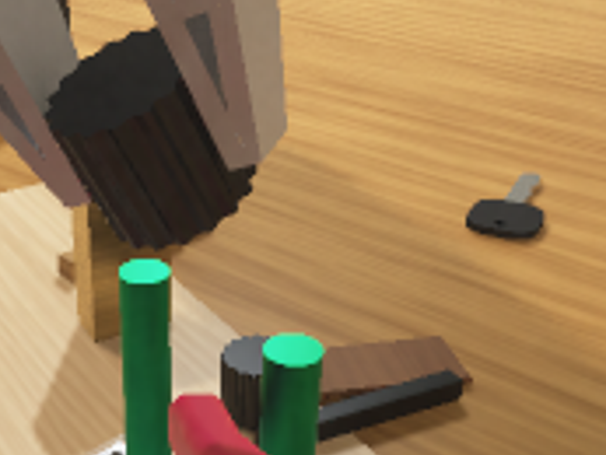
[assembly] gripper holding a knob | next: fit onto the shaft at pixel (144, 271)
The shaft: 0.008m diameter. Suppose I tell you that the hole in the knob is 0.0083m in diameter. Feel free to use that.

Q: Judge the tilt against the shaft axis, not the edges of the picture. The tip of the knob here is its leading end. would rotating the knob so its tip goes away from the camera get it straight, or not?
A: no

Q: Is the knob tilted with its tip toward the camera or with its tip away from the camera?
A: It's tilted 12.4° with its tip away from the camera.

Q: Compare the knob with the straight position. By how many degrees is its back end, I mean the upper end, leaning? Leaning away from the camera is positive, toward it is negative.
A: -12.4°

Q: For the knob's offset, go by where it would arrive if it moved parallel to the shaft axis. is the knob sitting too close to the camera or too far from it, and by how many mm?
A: too close to the camera, 9.9 mm

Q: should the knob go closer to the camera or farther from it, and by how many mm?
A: farther from the camera, 9.9 mm

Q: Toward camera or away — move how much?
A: 9.9 mm away from the camera.

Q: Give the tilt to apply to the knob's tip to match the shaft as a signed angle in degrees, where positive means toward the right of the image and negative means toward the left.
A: -24.1°

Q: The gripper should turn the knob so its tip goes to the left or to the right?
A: So the tip goes to the left.

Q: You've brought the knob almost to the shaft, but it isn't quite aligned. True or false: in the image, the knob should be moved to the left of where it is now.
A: True

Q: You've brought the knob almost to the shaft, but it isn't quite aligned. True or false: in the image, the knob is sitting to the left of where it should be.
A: False

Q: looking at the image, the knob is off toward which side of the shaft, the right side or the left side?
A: the right side
